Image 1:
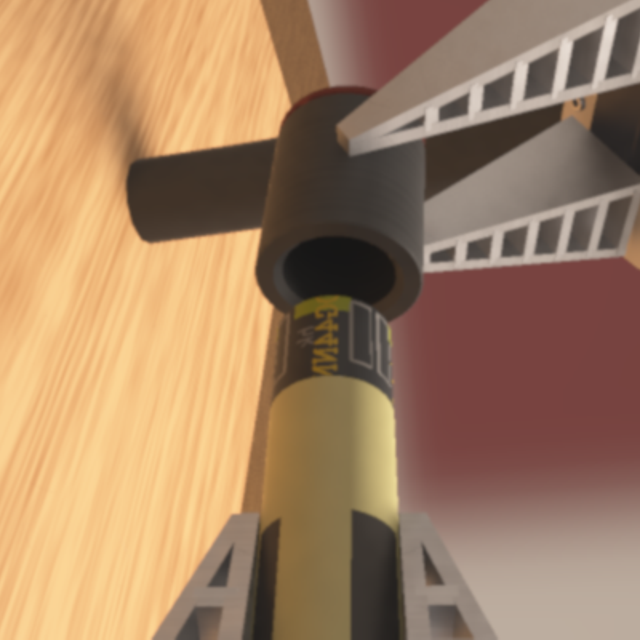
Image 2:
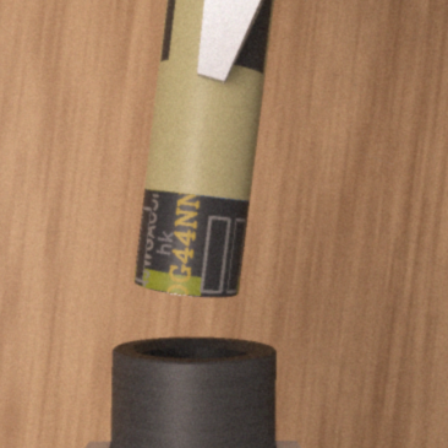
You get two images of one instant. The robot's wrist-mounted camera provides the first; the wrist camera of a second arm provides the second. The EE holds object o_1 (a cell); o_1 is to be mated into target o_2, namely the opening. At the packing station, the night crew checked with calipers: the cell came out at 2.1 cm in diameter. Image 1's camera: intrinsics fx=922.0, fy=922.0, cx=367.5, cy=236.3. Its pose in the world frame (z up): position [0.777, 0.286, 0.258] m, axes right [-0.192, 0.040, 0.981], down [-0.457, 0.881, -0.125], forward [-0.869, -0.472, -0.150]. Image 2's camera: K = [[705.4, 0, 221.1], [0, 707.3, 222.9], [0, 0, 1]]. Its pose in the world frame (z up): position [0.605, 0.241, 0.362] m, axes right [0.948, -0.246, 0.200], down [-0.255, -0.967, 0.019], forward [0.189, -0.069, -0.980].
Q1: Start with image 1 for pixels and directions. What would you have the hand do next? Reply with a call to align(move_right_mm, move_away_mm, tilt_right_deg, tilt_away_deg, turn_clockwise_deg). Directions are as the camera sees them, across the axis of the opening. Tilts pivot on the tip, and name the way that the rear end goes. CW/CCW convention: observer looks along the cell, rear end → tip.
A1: align(0.0, -1.9, -3, 6, 0)
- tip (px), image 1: (333, 335)
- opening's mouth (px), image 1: (338, 280)
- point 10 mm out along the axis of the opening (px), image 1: (334, 321)
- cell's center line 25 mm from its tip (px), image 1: (331, 446)
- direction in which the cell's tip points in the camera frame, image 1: [-0.01, -0.65, 0.76]
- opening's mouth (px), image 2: (194, 347)
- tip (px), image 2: (186, 288)
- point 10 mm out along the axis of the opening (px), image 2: (195, 297)
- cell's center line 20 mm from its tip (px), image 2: (198, 188)
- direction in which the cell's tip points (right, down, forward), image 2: [-0.12, 0.99, 0.04]
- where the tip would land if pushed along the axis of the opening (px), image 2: (185, 347)
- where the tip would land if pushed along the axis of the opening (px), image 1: (338, 286)
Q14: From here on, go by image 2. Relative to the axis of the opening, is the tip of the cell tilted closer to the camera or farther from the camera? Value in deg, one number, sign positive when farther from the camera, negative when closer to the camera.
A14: +3.7
